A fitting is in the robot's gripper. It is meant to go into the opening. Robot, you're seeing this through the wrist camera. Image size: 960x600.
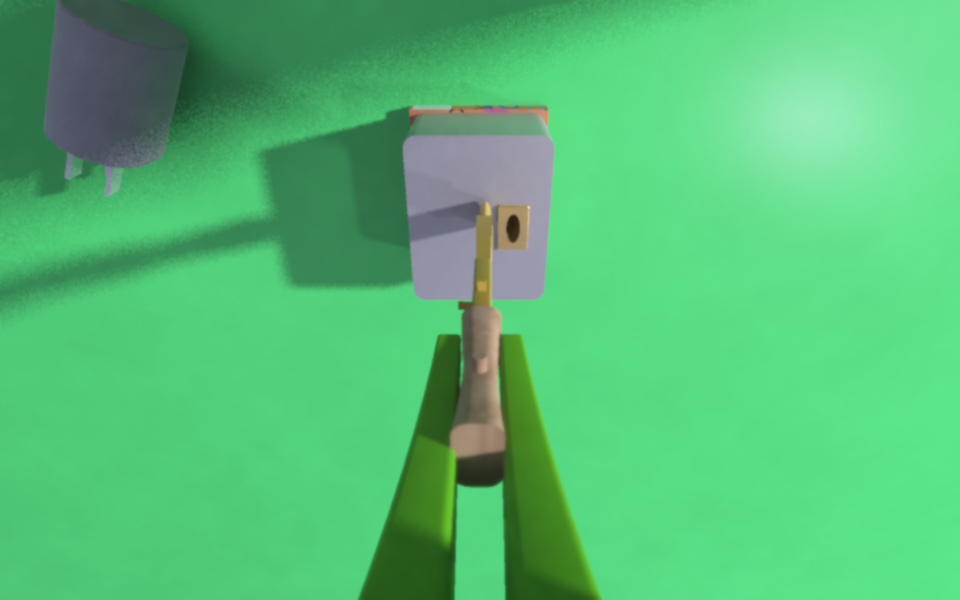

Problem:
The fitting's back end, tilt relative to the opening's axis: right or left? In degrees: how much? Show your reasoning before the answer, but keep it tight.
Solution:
Leading end at [485, 214]
50 mm back along its center line: [482, 289]
If it were straight, that would be at [486, 293]
The difference has a component of 3.5 px left
At about 4.04 px/mm, that's 3.5 / 4.04 = 0.9 mm
Its back end leans asin(0.9 / 50) = 1° that way, so its leading end points right
Final answer: 1 deg left

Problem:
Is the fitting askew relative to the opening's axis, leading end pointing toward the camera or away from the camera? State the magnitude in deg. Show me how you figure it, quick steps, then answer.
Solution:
Leading end at [485, 214]
50 mm back along its center line: [482, 289]
If it were straight, that would be at [486, 293]
The difference has a component of 3.9 px toward the camera
At about 3.47 px/mm, that's 3.9 / 3.47 = 1.1 mm
Its back end leans asin(1.1 / 50) = 1° that way, so its leading end points away from the camera
Final answer: 1 deg away

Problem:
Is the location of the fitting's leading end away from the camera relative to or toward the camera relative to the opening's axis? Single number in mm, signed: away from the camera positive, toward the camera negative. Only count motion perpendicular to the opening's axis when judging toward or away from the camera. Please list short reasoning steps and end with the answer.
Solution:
Leading end at [485, 214], opening at [513, 228]
Gap along the axis ≈ 0.4 mm
Pushed straight in, it lands at [485, 213]
Its miss has a component of 17.5 px toward the camera
Scale that way ≈ 2.8 px/mm
Offset = 17.5 / 2.8 = 6.2 mm
Final answer: -6.2

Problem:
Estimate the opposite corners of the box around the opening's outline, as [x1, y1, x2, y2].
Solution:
[506, 214, 520, 242]

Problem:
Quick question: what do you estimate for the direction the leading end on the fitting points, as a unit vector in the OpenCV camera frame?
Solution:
[0.02, -0.51, 0.86]

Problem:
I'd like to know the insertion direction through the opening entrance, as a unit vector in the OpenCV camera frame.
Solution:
[0.00, -0.53, 0.85]

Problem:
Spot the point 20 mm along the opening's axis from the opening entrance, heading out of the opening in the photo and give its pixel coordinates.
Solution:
[516, 256]

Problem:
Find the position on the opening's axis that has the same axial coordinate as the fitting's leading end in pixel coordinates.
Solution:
[513, 229]
